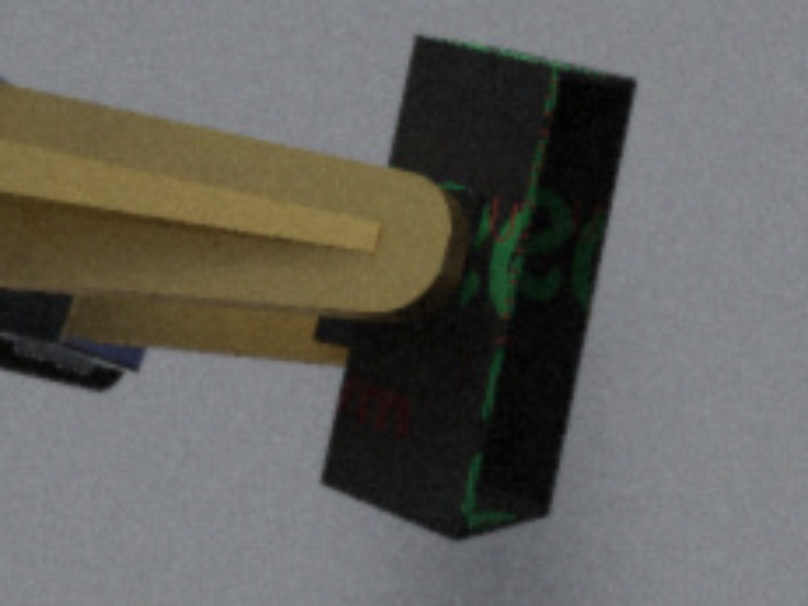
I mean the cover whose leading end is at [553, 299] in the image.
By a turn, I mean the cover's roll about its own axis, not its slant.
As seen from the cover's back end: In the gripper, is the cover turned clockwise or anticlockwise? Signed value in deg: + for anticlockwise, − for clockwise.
-17
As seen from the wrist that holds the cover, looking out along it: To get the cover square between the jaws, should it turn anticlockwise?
Yes
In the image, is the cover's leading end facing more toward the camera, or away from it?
Toward
